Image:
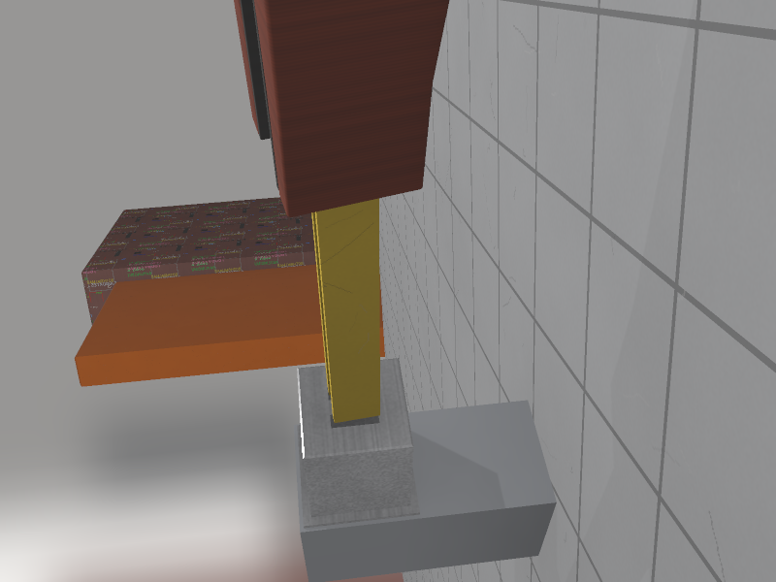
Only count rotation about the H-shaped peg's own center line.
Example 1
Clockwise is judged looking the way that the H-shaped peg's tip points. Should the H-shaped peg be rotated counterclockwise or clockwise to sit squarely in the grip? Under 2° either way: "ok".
Counterclockwise
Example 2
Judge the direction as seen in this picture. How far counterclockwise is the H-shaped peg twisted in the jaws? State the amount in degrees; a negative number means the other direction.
-7
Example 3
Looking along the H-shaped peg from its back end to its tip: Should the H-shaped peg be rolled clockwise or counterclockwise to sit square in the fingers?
Counterclockwise
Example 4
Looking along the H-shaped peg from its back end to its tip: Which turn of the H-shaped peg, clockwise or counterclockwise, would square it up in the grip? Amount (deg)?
Counterclockwise, 7°
